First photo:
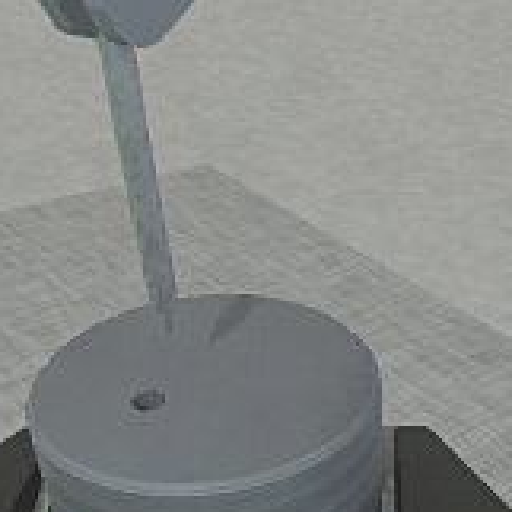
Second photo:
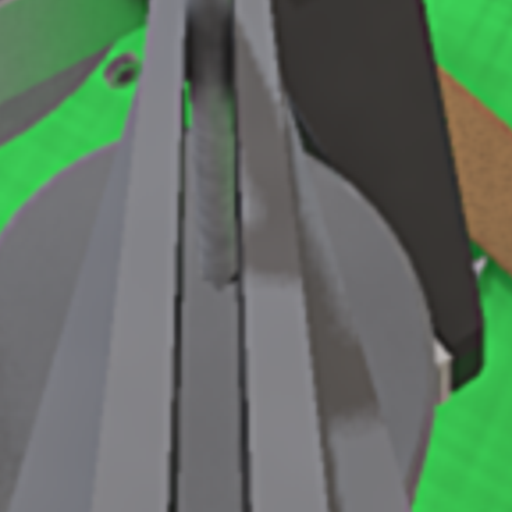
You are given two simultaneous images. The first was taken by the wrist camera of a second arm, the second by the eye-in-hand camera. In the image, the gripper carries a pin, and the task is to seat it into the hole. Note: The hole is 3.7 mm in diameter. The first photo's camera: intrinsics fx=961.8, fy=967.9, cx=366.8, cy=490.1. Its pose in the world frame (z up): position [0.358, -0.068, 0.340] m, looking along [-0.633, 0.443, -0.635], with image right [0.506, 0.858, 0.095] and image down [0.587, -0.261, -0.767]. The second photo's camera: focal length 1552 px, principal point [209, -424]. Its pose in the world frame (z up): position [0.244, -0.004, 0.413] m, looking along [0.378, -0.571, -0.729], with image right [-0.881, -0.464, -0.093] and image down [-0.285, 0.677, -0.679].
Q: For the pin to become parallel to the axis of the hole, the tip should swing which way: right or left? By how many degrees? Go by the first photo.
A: left, 1°
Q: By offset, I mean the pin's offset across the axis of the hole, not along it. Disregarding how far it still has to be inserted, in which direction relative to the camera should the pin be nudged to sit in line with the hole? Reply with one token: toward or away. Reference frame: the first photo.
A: toward
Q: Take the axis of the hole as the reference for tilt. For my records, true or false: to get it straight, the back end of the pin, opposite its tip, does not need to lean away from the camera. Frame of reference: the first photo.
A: False
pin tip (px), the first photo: [169, 331]
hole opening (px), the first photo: [148, 400]
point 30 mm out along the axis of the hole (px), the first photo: [94, 113]
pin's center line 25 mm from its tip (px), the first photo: [124, 90]
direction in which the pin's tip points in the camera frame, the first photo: [0.02, 0.73, 0.68]
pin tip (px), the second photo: [219, 289]
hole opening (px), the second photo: [221, 263]
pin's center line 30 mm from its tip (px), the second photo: [211, 82]
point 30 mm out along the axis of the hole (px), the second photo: [221, 84]
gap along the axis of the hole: 6.2 mm
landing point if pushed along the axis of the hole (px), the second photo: [219, 320]
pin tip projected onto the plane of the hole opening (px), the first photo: [177, 380]
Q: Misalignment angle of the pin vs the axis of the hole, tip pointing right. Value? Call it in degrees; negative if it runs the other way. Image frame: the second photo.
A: 1
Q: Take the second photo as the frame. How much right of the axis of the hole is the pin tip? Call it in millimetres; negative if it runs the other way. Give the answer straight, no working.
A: -0.2
